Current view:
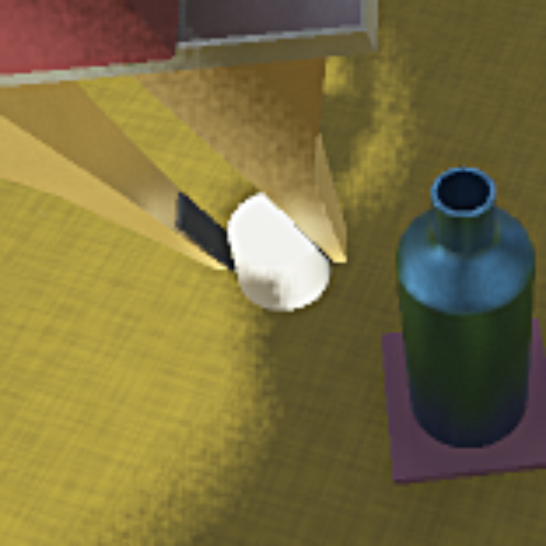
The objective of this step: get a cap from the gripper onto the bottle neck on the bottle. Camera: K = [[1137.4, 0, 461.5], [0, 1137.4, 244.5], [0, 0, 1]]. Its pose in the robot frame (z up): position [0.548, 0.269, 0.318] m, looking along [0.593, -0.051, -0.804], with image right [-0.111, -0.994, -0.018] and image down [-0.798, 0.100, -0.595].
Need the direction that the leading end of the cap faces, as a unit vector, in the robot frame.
[0.01, 0.04, -1.00]

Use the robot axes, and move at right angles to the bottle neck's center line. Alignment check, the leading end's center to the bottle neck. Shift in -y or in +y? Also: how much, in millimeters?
-y, 40.0 mm

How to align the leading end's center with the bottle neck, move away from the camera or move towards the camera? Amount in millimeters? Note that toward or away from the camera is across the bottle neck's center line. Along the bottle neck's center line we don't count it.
away, 18.9 mm

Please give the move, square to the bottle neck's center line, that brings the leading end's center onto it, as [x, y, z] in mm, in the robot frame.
[20.3, -40.0, 0.0]

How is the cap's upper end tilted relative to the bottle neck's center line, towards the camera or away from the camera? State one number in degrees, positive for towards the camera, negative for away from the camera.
0.4
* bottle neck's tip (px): x=463, y=190
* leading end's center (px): x=284, y=273
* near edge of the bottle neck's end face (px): x=468, y=216
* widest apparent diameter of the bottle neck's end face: 65 px
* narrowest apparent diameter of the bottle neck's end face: 50 px
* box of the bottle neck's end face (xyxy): [430, 166, 495, 216]
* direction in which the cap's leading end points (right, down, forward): [-0.02, 0.59, 0.80]
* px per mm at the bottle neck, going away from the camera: 3.5
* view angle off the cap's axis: 35.7°
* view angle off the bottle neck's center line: 39.2°
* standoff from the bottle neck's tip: 3.6 mm
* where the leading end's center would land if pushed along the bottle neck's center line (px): x=287, y=282
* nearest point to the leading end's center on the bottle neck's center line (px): x=463, y=180
